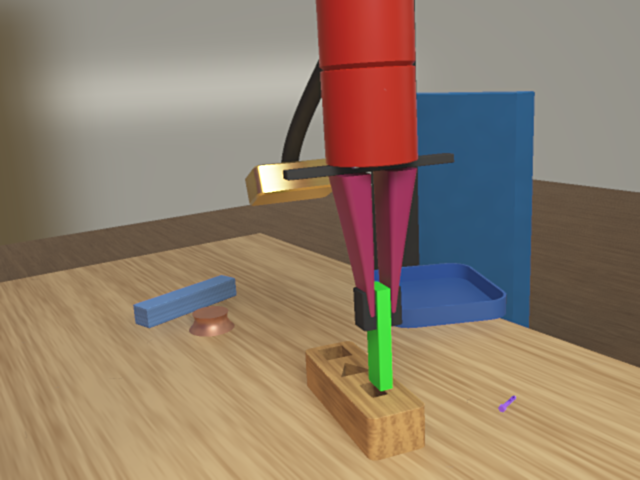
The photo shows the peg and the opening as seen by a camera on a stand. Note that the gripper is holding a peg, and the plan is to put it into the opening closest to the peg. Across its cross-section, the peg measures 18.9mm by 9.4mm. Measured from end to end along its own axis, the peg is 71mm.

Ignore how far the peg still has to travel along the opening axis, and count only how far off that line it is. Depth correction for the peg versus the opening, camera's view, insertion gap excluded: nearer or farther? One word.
nearer

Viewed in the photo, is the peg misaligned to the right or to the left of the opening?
Right

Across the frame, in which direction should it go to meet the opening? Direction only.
left

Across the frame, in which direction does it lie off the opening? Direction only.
right
